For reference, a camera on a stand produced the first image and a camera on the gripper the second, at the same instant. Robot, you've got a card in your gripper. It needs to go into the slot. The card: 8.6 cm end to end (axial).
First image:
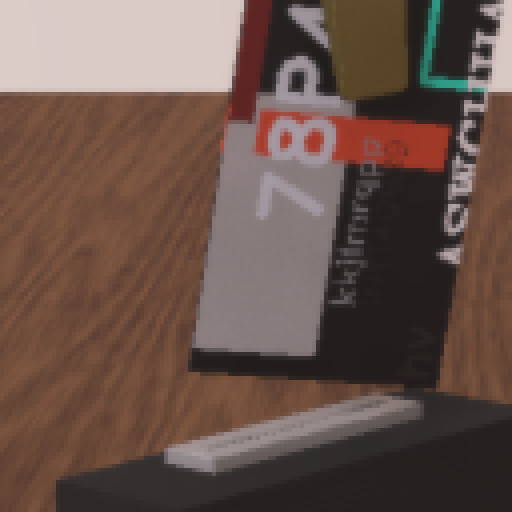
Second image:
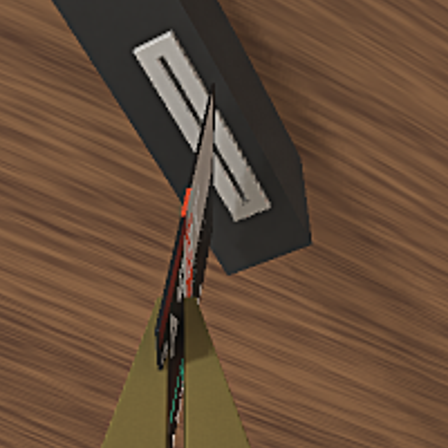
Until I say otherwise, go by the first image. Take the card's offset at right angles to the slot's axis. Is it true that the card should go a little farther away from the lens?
No

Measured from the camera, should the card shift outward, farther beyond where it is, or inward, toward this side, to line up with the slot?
Inward

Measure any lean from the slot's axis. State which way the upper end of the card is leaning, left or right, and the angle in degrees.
Right, 9 degrees

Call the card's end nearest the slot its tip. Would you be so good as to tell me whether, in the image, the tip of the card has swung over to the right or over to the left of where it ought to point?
It has swung 9° over to the left.

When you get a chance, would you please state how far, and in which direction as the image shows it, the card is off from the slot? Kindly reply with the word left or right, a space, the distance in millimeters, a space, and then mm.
right 3.2 mm

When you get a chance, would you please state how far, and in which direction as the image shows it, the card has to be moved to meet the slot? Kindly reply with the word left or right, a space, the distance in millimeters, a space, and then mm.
left 3.2 mm
